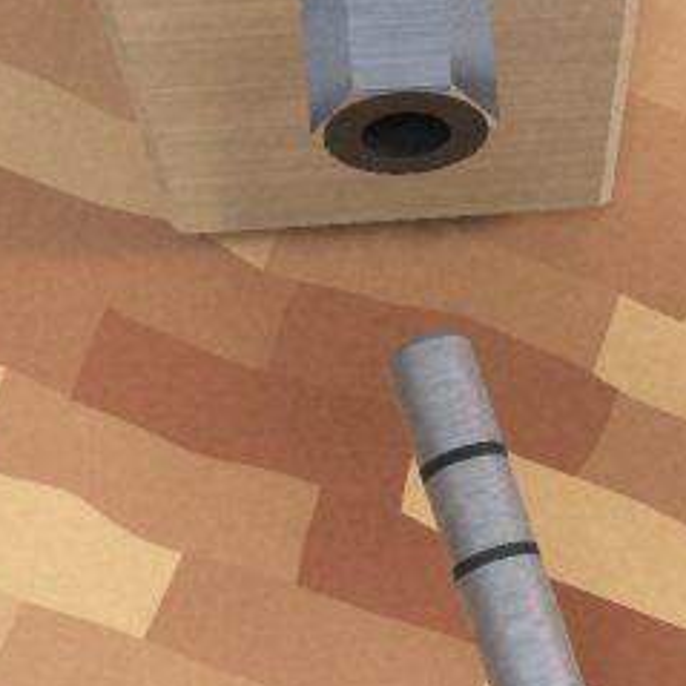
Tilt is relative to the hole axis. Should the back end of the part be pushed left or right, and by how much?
Left, 13°

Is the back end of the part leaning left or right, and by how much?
Right, 13°

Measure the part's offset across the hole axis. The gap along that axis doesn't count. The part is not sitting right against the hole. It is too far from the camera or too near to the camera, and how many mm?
Too near to the camera, by 4.6 mm.

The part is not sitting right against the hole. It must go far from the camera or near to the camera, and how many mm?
Far from the camera, by 4.6 mm.
